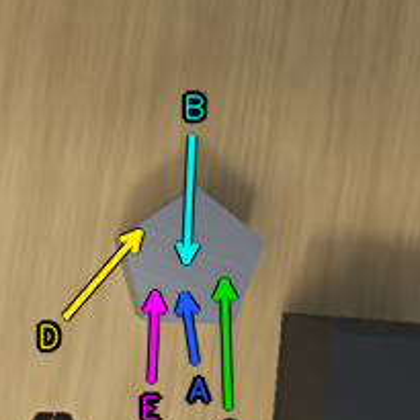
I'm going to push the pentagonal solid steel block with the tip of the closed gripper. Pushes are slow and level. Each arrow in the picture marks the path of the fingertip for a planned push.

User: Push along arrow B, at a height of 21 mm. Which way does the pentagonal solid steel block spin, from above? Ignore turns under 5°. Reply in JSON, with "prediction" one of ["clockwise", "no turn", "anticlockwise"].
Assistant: {"prediction": "no turn"}
